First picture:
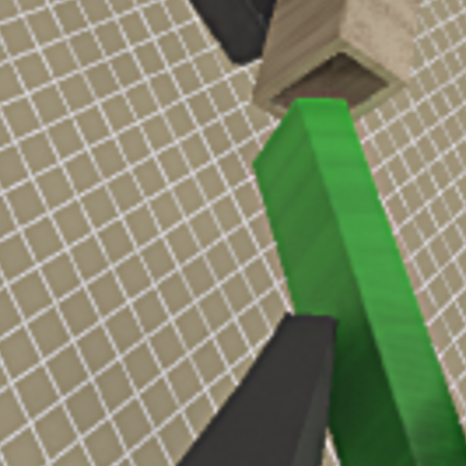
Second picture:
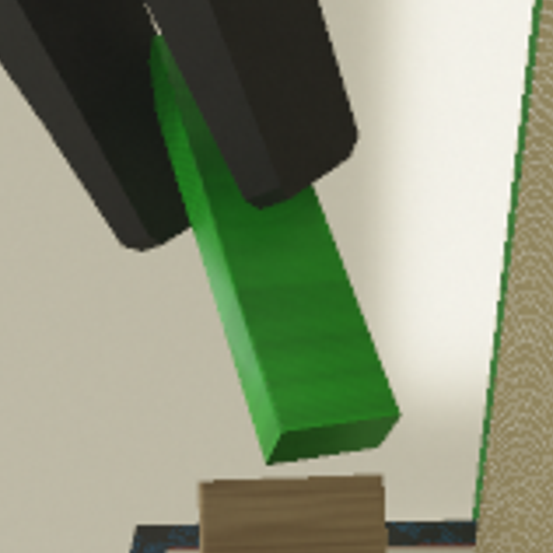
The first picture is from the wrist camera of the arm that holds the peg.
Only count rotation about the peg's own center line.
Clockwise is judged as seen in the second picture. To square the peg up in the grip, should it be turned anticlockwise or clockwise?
Clockwise
